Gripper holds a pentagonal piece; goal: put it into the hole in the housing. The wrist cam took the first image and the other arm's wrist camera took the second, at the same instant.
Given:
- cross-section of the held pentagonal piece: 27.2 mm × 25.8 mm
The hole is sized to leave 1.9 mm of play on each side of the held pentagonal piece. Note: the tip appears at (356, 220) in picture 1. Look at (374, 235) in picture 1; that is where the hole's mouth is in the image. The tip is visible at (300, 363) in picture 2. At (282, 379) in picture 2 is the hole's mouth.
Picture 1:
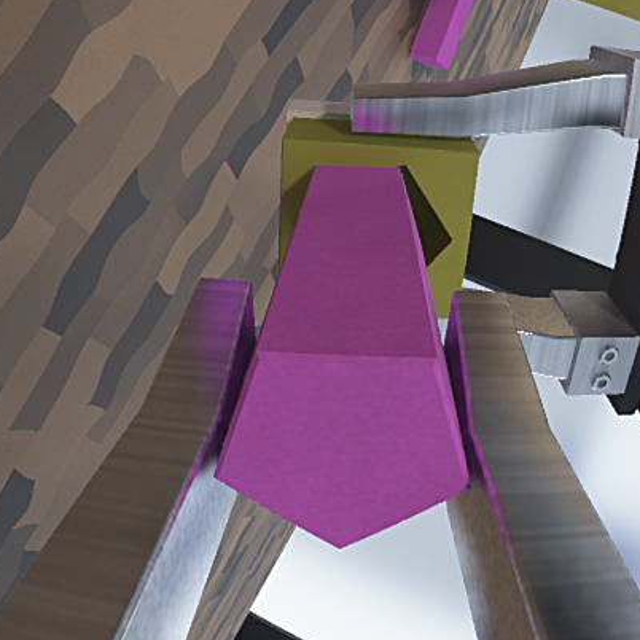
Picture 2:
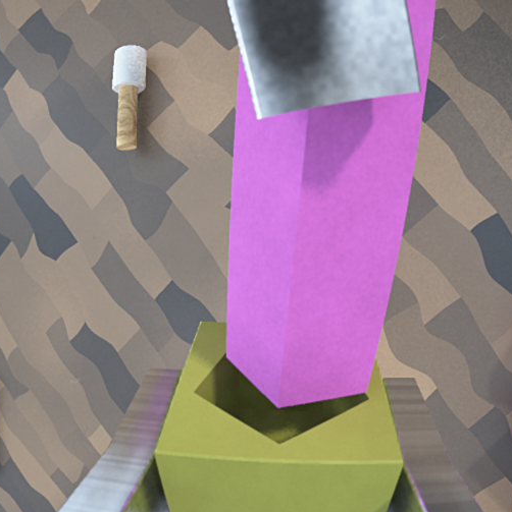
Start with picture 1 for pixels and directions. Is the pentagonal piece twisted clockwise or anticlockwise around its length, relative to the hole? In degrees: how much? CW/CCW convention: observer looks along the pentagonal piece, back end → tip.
clockwise, 16°
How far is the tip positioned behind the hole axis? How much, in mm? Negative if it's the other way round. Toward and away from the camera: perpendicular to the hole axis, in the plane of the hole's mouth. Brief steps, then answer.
Picture 1: tip at (356, 220), hole at (374, 235)
Picture 2: tip at (300, 363), hole at (282, 379)
Let g be the gap along the axis, d the offset away from picture 1's camera, and s the offset to the right in picture 1
s ≈ -3.8 mm
In picture 1 it looks -3.2 mm out along the axis: 0.38 g + 0.92 d + 0.03 s = -3.2
In picture 2 it looks 3.1 mm out along the axis: 0.78 g - 0.04 d - 0.62 s = 3.1
Solving: g = 0.8 mm, d = -3.7 mm
So: -3.7
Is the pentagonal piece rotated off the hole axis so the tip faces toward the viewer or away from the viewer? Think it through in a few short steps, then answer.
If it were straight, the pentagonal piece would be seen about 21° from end-on
It's seen about 18° from end-on
Its back end leans 21 - 18 = 3° toward the viewer, so its tip points away from the viewer
So: away
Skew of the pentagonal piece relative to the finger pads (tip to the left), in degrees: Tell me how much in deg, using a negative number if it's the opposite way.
0
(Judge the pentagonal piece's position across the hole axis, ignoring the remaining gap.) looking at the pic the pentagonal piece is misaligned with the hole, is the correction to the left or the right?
to the right
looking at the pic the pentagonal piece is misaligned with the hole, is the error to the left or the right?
to the left
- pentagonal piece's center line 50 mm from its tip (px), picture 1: (349, 333)
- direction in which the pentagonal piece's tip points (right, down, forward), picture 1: [0.03, -0.27, 0.96]
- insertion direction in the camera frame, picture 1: [0.03, -0.32, 0.95]
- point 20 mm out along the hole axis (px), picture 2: (285, 281)
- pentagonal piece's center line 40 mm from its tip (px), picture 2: (326, 151)
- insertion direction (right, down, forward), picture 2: [-0.03, 0.88, 0.48]
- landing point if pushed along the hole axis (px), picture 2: (300, 366)
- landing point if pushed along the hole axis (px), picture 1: (356, 218)
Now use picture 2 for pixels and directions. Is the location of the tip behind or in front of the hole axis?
behind
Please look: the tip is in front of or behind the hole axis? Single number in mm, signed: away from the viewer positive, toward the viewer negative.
4.1
